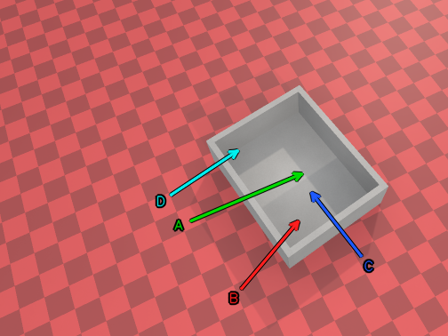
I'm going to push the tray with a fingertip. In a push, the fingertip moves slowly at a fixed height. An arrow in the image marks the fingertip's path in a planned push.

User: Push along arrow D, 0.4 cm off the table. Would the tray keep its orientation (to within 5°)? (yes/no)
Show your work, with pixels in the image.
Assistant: The push goes from (171, 194) to (237, 151).
In the image, it goes mostly right.
The center of mass is at (294, 174).
The push's line passes above the center of mass.
Pushing right, above the center of mass, turns it clockwise.
Answer: no
